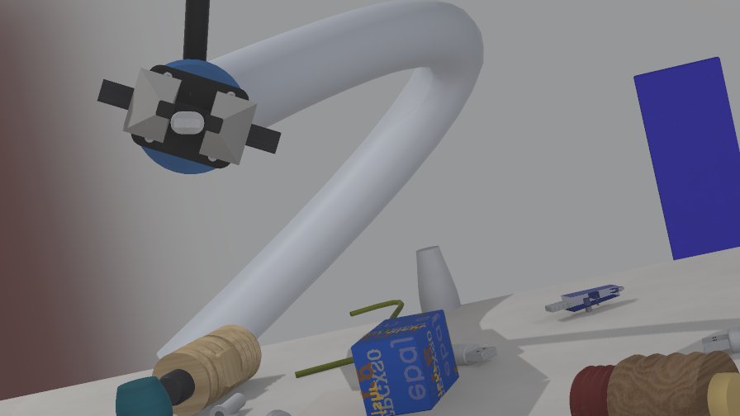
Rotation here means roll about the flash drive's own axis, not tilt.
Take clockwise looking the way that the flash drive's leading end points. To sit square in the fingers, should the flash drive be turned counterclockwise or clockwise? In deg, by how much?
16 degrees counterclockwise

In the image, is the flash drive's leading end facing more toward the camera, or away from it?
toward
